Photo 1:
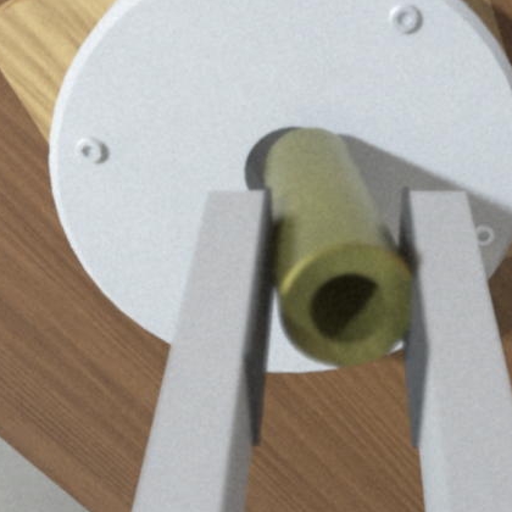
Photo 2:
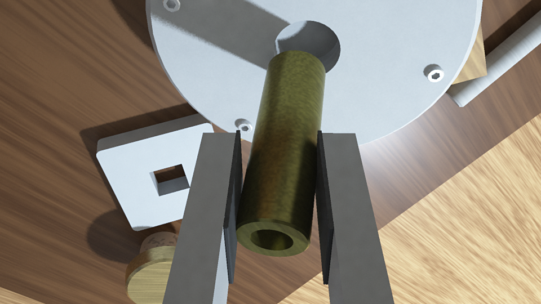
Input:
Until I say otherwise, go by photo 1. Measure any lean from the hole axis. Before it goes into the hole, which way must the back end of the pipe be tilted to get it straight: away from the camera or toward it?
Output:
The back end must be tilted 8° away from the camera.
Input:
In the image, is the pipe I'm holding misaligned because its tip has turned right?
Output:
No
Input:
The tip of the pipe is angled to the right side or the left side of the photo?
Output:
It is angled to the left side.
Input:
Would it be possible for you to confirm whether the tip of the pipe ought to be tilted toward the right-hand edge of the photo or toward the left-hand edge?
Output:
It ought to be tilted toward the right-hand edge.
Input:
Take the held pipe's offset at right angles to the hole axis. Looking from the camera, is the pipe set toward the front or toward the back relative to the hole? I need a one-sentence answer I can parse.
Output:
It is set toward the front.
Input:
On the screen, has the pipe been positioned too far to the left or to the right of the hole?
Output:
It has been positioned too far to the right.
